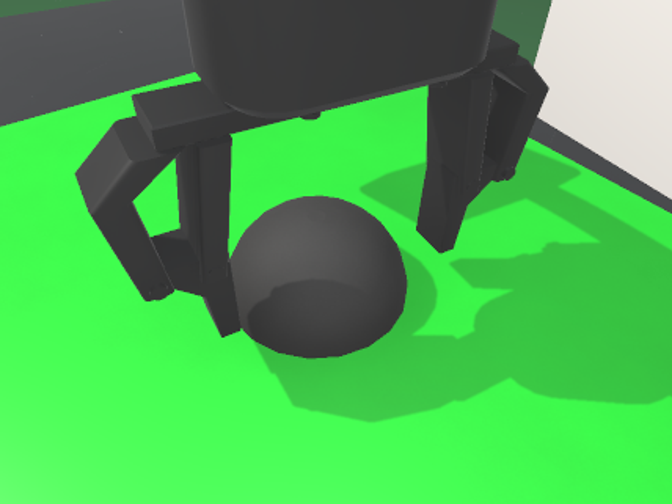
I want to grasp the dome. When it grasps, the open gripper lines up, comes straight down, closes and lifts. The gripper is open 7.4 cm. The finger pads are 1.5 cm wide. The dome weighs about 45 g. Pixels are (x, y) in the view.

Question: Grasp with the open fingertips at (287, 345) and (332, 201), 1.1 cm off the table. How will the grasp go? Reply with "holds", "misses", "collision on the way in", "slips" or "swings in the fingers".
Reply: holds
